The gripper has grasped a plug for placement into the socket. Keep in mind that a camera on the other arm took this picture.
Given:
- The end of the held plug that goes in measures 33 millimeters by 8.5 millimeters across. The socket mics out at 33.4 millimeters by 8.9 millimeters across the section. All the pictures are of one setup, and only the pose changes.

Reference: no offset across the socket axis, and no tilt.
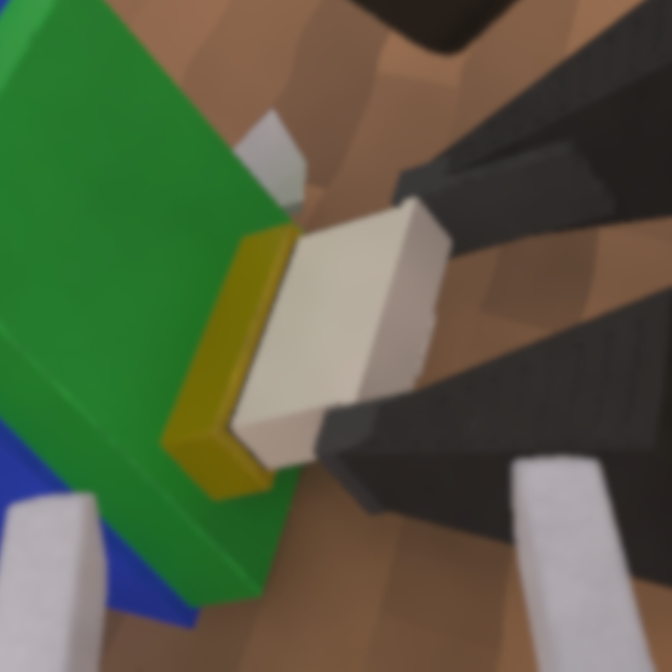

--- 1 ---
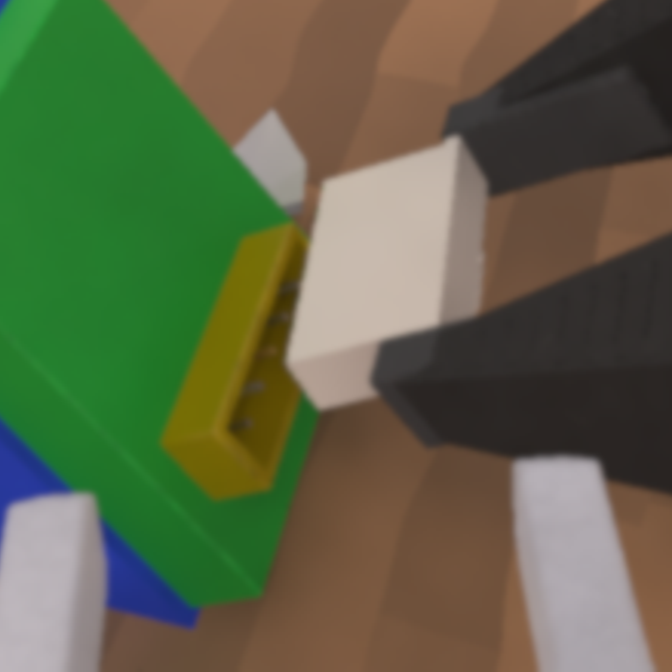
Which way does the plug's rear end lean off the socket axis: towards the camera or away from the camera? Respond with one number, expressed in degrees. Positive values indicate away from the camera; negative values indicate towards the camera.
+11
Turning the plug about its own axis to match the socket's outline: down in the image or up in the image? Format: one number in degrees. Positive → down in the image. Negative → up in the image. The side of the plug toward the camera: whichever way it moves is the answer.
0
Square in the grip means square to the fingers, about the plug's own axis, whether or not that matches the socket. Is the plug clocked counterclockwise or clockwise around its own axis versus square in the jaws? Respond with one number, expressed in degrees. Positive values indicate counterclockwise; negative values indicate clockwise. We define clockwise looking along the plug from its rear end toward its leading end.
-1
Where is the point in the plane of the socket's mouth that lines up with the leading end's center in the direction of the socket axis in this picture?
[248, 309]
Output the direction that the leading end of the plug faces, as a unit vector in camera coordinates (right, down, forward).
[-0.87, 0.32, 0.37]

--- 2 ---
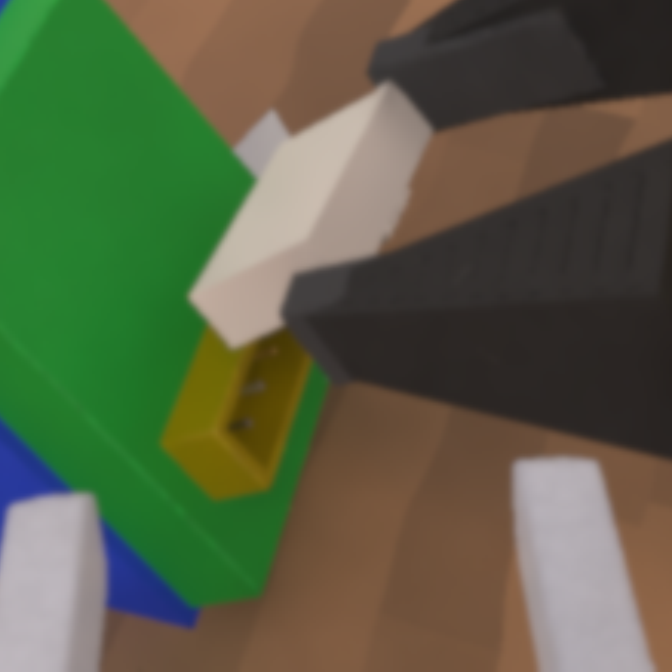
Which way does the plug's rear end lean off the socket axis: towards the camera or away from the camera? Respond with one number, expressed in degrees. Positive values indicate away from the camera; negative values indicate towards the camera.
-2
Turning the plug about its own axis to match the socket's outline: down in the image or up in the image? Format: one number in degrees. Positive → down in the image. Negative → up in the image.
+9
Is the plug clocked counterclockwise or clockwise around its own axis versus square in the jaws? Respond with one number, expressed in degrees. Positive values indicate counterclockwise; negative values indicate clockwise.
-9
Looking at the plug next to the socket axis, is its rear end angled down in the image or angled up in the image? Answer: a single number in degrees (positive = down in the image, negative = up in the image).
-7
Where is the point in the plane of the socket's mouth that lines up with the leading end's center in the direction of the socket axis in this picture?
[206, 256]
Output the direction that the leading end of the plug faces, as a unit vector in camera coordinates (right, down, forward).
[-0.71, 0.46, 0.53]

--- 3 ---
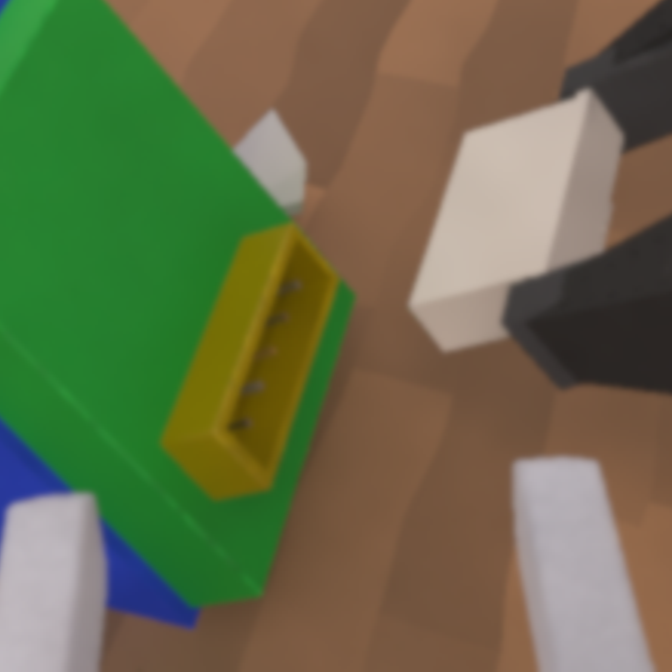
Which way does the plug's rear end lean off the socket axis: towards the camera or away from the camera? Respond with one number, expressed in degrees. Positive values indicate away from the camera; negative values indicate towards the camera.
-1
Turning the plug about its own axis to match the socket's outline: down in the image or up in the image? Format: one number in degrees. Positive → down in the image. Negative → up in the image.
+2
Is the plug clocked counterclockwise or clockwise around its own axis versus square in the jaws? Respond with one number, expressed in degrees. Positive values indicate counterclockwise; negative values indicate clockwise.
0
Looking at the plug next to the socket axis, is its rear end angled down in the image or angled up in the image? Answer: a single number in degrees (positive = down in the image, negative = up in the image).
+1
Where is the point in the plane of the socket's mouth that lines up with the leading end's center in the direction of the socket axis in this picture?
[314, 277]
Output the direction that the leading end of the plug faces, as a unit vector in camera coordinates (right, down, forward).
[-0.77, 0.33, 0.55]

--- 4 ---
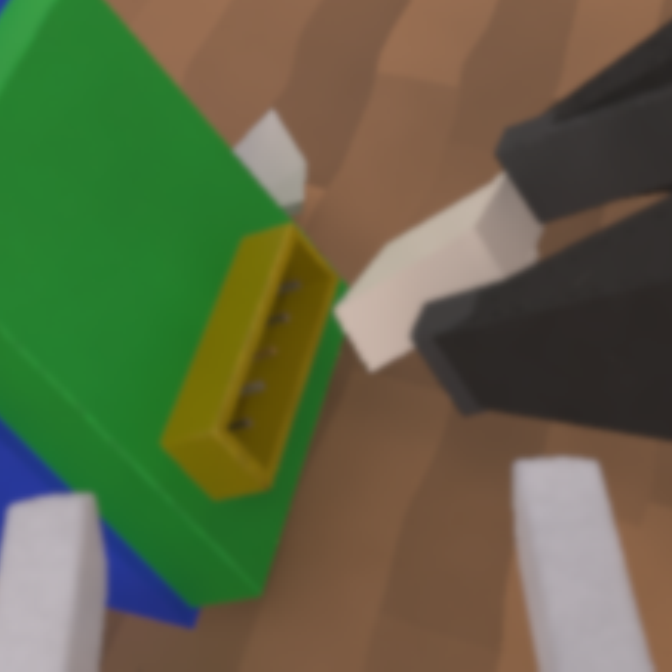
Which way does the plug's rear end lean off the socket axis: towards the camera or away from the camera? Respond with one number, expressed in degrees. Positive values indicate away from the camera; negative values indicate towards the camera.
+15
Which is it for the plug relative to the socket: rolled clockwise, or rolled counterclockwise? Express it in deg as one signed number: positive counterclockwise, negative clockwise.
-27
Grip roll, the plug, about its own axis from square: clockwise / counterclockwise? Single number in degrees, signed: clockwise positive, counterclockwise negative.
+16
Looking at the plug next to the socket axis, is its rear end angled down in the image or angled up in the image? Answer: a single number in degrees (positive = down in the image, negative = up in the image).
-14
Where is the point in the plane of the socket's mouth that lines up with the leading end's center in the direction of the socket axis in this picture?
[276, 331]
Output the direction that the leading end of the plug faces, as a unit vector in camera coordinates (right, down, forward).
[-0.81, 0.53, 0.24]

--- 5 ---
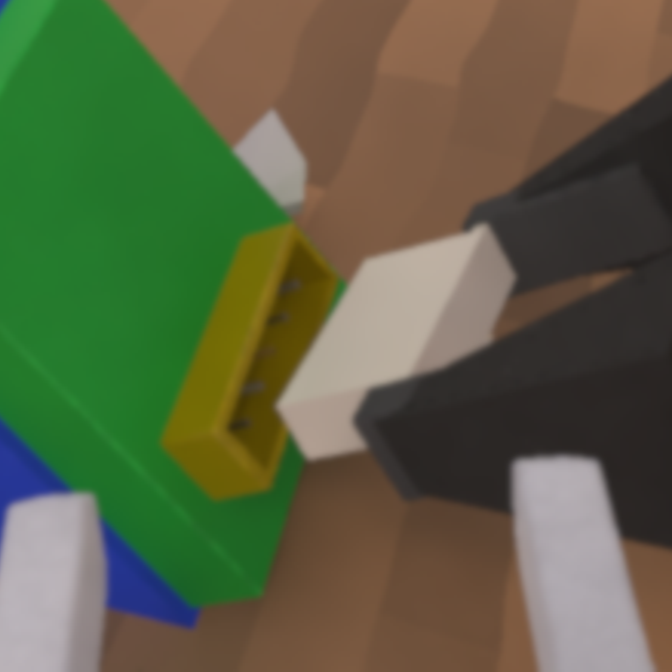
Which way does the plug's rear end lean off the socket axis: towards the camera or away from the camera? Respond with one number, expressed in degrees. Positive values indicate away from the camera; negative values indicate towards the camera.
+2
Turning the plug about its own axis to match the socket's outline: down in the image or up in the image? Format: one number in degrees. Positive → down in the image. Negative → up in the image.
+13
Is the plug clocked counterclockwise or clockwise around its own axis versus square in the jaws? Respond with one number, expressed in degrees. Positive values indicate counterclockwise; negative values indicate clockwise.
0
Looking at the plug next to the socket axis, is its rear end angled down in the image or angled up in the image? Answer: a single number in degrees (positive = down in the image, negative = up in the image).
+1
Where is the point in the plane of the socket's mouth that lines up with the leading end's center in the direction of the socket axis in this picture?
[309, 361]
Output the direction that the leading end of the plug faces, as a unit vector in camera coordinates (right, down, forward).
[-0.80, 0.32, 0.51]

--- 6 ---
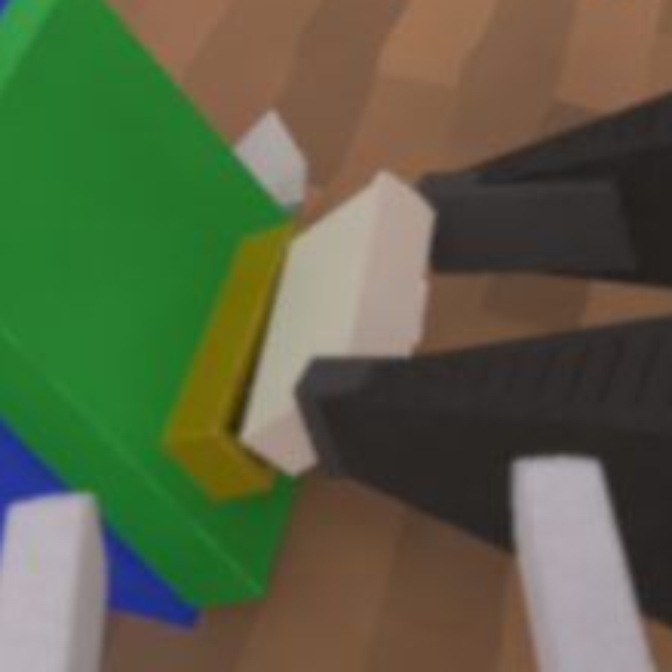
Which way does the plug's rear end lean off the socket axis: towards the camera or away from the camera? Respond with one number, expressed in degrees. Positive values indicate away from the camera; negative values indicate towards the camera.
-8
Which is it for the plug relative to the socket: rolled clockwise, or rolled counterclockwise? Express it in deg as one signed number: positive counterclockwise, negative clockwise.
+3
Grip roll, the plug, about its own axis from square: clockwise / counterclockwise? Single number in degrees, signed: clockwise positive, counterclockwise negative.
-16
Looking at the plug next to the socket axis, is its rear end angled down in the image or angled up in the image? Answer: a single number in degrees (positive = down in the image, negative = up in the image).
-13
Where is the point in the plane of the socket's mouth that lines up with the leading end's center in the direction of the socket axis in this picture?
[267, 359]
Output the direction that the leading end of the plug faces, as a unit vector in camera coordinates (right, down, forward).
[-0.62, 0.54, 0.57]

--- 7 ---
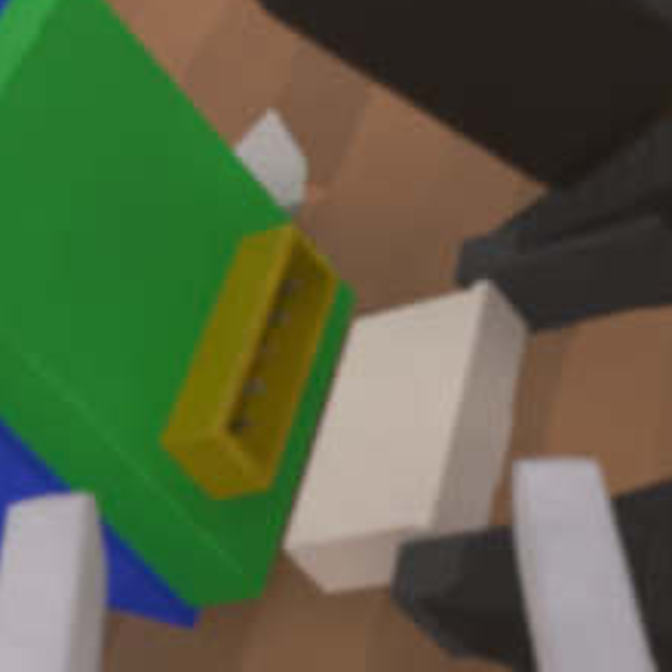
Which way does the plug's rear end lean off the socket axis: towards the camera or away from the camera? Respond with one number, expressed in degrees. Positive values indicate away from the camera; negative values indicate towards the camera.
0
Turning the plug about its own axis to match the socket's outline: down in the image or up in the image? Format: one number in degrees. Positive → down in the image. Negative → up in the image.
0
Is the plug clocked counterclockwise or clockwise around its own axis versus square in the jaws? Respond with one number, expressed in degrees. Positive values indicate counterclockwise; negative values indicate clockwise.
-3
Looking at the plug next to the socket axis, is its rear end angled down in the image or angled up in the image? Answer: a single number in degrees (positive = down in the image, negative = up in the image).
0
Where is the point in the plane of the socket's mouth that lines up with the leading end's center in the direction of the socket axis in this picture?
[233, 472]
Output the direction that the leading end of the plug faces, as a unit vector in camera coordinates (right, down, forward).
[-0.77, 0.34, 0.53]
